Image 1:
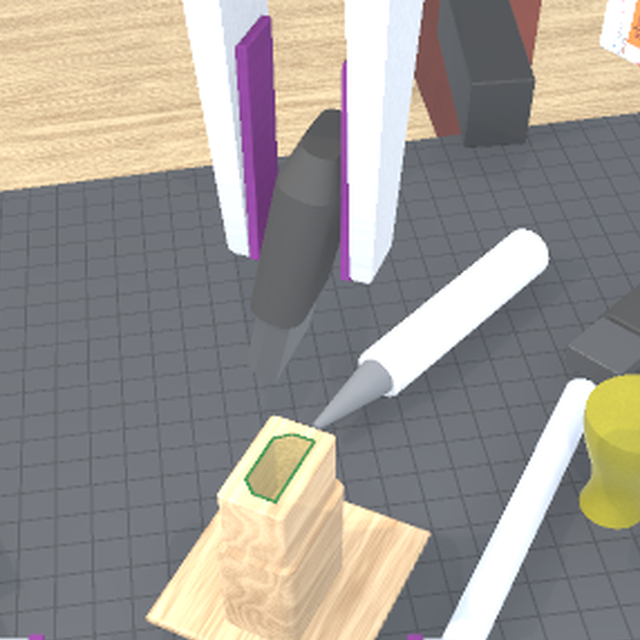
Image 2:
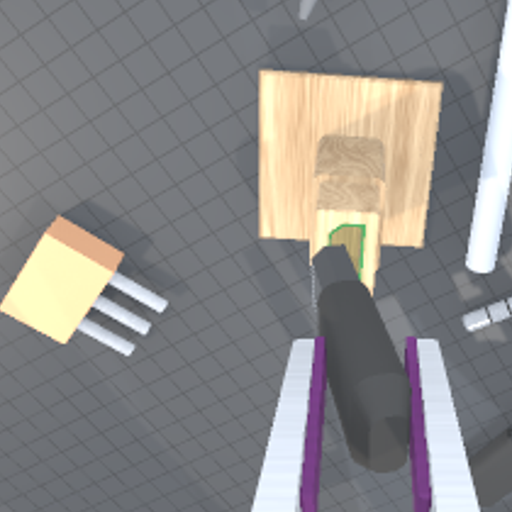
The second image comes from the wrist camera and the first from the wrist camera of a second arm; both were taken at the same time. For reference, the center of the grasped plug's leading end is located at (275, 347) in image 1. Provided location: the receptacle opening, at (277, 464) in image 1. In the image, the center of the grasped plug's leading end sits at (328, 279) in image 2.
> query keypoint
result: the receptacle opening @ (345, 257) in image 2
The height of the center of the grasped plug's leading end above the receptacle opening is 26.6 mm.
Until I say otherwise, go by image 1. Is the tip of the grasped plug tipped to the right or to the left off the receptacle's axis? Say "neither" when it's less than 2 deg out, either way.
left

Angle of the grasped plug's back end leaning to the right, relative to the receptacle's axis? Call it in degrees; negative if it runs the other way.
+12

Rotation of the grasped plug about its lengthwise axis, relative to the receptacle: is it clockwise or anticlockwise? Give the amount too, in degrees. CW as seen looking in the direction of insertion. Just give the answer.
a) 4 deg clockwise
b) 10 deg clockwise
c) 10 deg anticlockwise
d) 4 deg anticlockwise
d

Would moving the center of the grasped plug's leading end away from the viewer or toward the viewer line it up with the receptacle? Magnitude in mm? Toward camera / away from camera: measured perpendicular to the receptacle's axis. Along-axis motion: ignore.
toward, 9.6 mm

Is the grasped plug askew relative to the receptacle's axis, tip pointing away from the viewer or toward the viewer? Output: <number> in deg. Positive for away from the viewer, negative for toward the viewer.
+7

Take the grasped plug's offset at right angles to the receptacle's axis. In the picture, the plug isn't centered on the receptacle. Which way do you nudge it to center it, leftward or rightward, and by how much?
Leftward, 1.1 mm

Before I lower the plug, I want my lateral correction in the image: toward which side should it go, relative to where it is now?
The left.
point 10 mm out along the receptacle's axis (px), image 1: (275, 434)
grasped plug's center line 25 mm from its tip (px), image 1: (297, 261)
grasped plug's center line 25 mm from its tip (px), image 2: (351, 343)
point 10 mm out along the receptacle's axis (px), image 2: (344, 276)
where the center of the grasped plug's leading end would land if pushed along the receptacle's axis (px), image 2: (332, 227)
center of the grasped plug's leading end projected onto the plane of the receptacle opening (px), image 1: (280, 432)

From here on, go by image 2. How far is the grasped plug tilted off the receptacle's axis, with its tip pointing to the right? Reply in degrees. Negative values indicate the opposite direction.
-14

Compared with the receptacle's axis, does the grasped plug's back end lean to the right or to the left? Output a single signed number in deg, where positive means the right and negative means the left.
+14
